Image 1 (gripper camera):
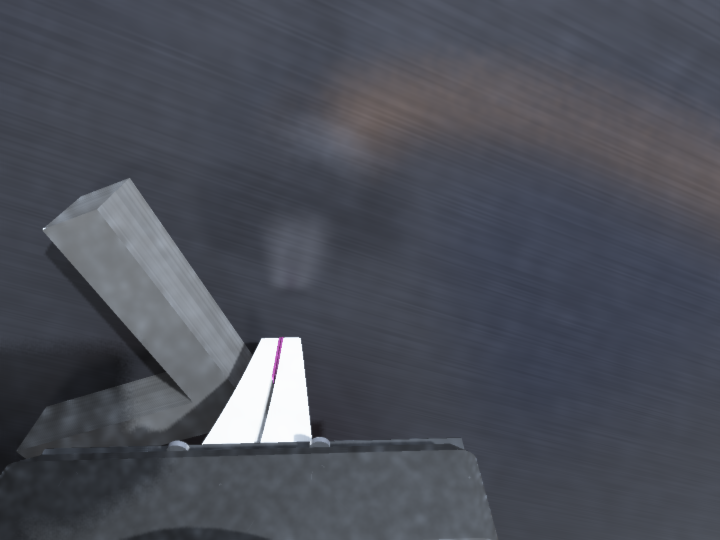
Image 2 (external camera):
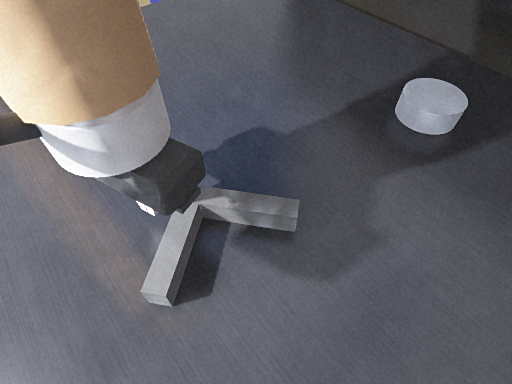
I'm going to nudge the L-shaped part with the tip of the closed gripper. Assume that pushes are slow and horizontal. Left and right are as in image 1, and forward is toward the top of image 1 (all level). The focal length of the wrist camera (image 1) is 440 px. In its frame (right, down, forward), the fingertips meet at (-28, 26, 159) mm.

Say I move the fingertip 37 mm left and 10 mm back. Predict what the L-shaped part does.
It slides along with almost no turn.

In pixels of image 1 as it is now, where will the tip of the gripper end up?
(186, 363)

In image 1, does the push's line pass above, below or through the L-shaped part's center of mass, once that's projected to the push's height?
Through it
